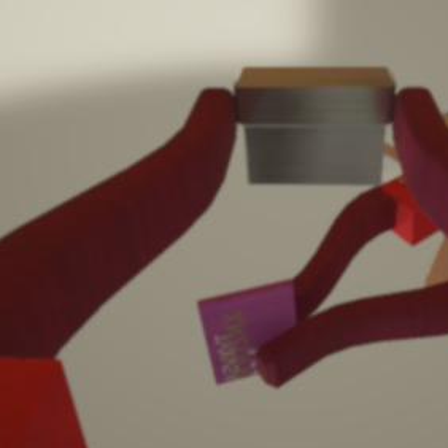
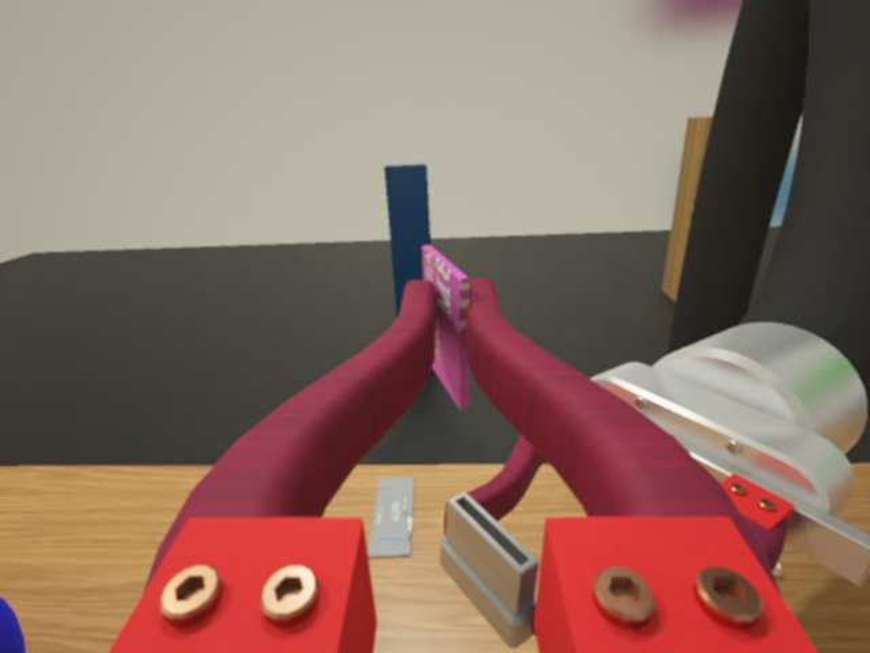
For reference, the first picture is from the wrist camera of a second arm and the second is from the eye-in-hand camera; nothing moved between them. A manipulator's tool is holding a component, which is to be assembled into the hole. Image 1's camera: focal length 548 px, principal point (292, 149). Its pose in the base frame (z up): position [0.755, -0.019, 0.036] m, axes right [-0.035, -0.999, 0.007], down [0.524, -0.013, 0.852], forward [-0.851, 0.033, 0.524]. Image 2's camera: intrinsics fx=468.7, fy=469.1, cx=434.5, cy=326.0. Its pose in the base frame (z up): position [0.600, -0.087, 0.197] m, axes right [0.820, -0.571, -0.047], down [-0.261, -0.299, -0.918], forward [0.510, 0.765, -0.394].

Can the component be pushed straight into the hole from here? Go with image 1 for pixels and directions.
Not yet. Tilt the component's rear end 3° to the left and 5° toward the viewer, pivoting on its leading end. Turn it 16° anticlockwise, as seen from its rear end. Move the component 16.9 mm to the right and 3.7 mm toward the viewer. Then slide it straight in.

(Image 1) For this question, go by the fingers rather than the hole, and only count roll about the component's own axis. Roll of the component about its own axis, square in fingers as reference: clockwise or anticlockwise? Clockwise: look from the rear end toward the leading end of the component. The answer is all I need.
anticlockwise

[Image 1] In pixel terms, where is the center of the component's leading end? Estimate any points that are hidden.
(244, 291)

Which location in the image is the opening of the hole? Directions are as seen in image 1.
(314, 178)

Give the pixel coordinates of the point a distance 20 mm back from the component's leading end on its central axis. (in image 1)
(253, 343)

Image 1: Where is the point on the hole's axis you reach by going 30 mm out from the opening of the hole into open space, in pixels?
(313, 286)

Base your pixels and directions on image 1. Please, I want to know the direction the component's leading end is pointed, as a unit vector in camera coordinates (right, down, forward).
[-0.07, -0.84, -0.54]

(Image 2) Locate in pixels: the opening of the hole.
(489, 527)

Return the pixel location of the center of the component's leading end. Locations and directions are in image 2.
(446, 382)

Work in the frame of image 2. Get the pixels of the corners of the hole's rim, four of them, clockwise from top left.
(455, 500), (463, 496), (529, 559), (520, 564)

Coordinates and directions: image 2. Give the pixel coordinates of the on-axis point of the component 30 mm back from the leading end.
(443, 268)

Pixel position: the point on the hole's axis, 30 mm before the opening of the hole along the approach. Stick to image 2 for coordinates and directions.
(498, 425)

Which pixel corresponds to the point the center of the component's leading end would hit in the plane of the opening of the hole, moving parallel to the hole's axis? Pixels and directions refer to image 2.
(442, 491)

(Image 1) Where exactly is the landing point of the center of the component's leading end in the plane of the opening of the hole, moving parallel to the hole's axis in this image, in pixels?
(236, 172)

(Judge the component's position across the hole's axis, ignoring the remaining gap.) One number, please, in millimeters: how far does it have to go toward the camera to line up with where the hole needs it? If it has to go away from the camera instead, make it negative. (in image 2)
+11.5 mm

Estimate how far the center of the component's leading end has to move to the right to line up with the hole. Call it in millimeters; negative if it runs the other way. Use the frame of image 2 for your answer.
12.9

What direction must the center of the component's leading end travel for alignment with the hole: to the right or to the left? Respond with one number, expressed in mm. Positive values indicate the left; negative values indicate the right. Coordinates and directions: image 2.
-12.9
